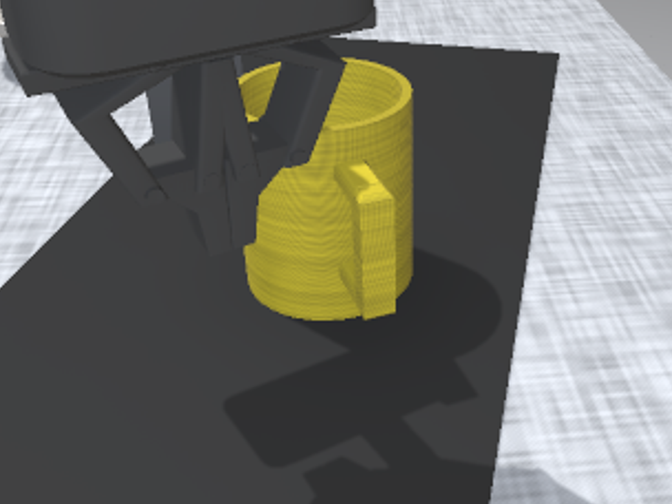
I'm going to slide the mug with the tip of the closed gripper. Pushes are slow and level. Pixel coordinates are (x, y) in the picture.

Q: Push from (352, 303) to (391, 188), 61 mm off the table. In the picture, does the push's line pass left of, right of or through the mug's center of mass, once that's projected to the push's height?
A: Right of it

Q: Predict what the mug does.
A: It slides, and turns counterclockwise by about 15° (seen from above).
